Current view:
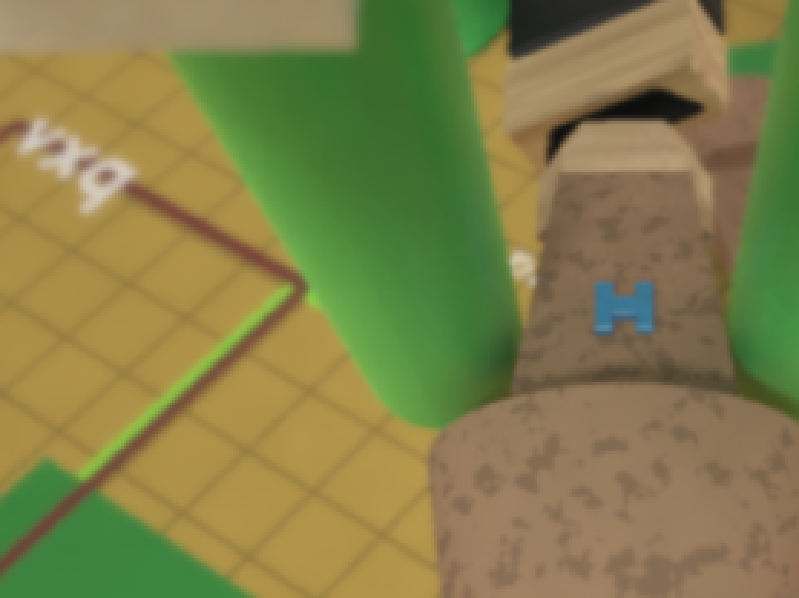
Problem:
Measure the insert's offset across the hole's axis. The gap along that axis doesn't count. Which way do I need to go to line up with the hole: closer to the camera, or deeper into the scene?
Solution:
Deeper into the scene.

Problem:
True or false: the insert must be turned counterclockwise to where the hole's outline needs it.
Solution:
True

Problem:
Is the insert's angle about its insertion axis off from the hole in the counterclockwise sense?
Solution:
No.

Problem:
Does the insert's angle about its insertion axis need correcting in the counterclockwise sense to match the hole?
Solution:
Yes.

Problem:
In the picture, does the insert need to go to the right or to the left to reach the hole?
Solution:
It needs to go to the left.

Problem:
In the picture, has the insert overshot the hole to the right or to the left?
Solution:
It has overshot to the right.
